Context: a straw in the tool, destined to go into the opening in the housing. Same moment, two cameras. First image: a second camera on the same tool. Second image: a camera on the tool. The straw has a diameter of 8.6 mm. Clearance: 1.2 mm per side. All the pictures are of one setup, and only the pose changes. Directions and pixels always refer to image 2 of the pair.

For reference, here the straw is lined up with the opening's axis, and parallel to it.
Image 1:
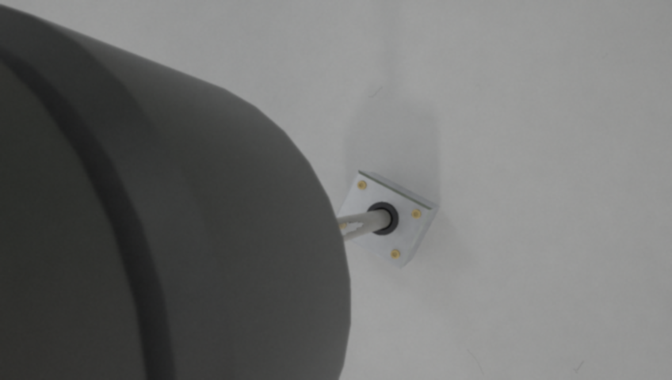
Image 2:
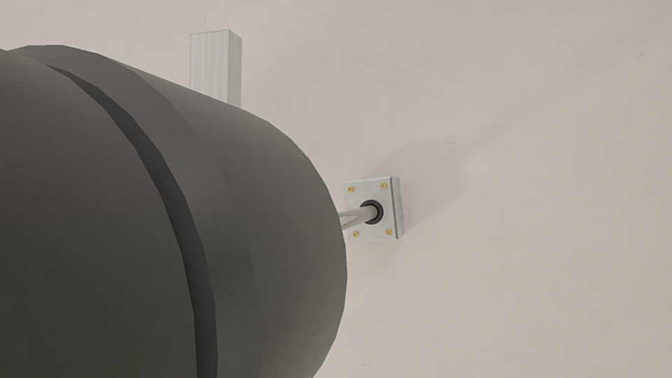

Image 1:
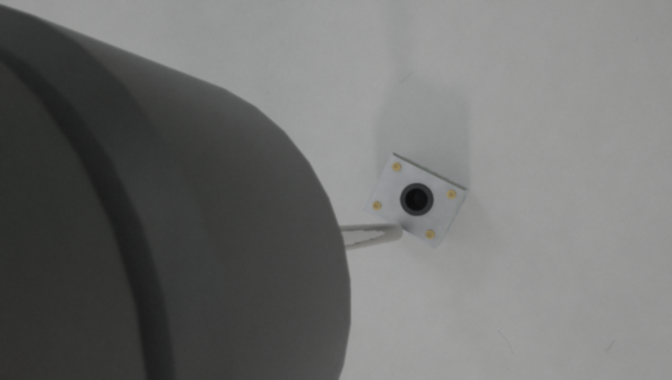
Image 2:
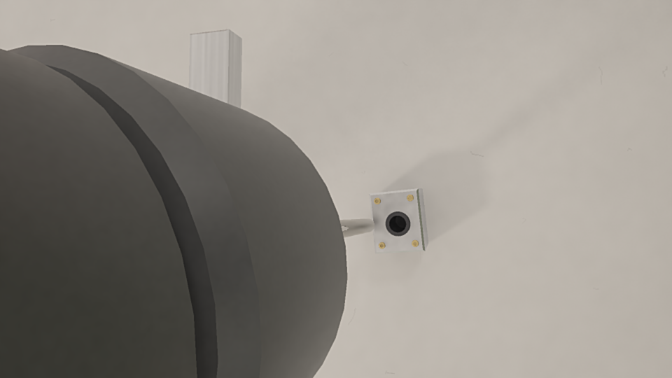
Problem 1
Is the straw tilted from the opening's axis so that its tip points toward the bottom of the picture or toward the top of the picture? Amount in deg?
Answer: down, 4 degrees
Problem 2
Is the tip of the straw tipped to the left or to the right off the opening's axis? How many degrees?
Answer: left, 1 degree
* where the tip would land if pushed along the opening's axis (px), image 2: (370, 224)
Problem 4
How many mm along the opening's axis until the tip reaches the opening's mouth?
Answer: Hard to tell at this size: about 0 to 18 mm. A closer look would settle it.

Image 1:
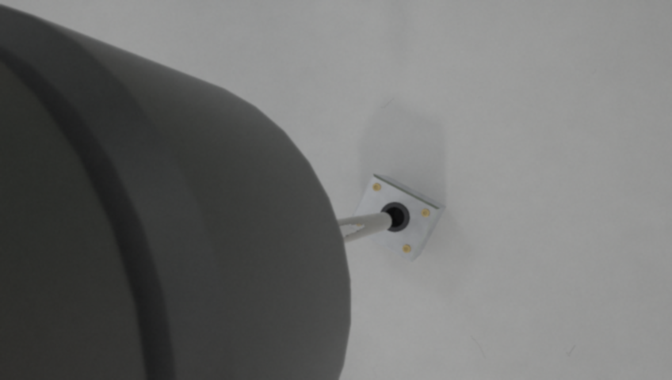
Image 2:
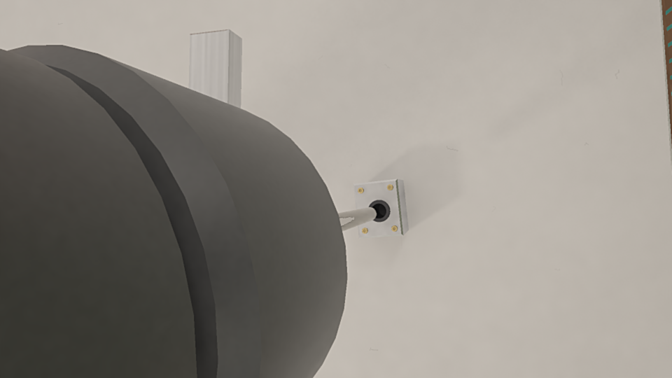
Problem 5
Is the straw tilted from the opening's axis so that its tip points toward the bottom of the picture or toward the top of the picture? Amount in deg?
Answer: 0 degrees
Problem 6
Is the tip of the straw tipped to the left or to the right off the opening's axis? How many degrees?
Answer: 0 degrees
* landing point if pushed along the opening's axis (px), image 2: (378, 211)
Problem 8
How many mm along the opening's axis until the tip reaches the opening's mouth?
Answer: Hard to tell at this size: about 13 to 40 mm. A closer look would settle it.

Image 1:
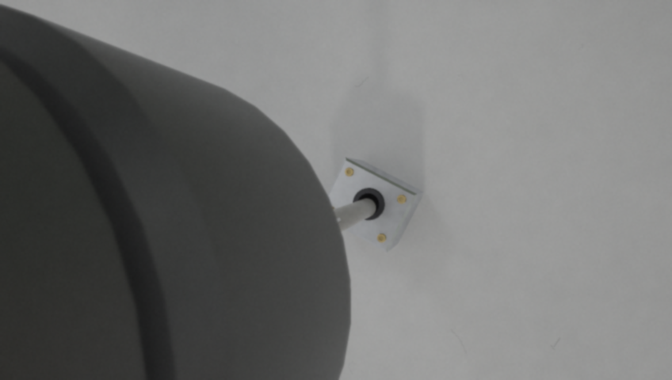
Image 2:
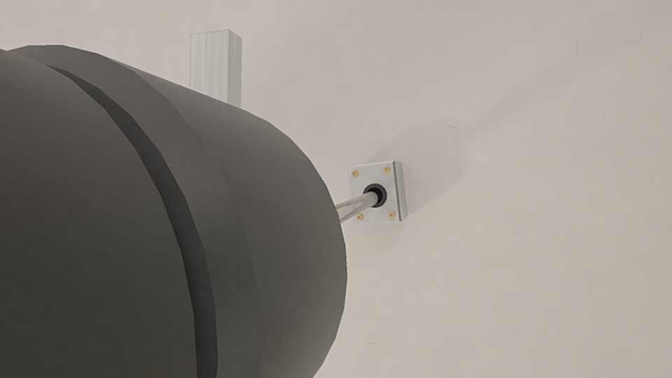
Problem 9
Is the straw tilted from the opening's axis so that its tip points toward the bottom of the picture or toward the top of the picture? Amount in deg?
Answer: up, 2 degrees
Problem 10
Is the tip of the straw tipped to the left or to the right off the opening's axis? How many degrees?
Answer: 0 degrees
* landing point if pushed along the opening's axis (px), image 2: (373, 197)
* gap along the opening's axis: 7.5 mm
